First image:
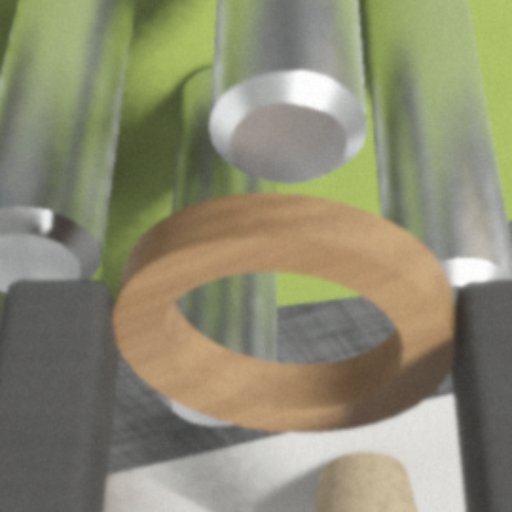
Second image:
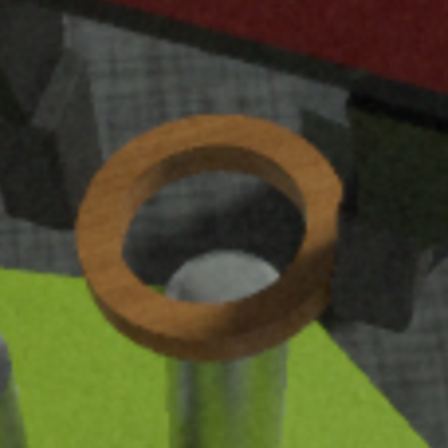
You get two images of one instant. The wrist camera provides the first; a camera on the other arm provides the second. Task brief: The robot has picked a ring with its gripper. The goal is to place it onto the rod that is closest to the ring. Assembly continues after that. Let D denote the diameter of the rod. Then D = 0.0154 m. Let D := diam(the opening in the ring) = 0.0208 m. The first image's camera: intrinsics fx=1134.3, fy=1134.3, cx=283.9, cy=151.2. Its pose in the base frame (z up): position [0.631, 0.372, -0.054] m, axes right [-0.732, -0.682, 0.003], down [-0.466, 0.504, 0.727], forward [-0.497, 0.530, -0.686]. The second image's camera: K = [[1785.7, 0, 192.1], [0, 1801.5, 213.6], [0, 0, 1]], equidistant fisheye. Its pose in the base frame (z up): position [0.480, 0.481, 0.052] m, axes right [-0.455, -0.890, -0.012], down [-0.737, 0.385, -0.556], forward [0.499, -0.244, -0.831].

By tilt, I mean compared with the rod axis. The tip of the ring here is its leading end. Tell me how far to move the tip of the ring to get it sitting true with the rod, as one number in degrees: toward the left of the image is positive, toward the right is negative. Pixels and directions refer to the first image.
5°
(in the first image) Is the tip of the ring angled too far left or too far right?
Too far right
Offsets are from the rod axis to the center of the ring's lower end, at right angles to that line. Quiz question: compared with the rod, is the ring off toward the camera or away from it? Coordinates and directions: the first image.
Away from it
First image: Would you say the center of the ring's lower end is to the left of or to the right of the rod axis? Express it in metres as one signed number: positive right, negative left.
-0.0002
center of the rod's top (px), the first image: (288, 144)
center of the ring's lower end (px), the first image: (287, 299)
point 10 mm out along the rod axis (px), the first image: (289, 224)
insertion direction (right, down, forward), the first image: [0.00, -0.73, 0.69]
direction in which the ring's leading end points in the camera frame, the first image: [0.09, -0.72, 0.68]
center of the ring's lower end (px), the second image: (215, 247)
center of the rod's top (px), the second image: (227, 296)
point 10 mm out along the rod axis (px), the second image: (227, 250)
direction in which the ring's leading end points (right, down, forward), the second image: [0.10, 0.58, 0.81]
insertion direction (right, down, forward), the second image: [0.01, 0.56, 0.83]
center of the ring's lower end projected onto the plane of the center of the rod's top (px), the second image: (215, 320)
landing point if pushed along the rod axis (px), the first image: (286, 169)
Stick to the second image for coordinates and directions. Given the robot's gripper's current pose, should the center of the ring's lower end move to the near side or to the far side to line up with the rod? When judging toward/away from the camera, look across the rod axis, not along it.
far side
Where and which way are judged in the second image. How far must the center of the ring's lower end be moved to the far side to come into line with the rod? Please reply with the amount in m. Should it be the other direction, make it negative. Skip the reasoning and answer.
0.0033
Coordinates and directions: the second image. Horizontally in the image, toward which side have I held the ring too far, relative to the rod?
The left.
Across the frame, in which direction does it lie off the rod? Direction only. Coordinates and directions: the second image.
left
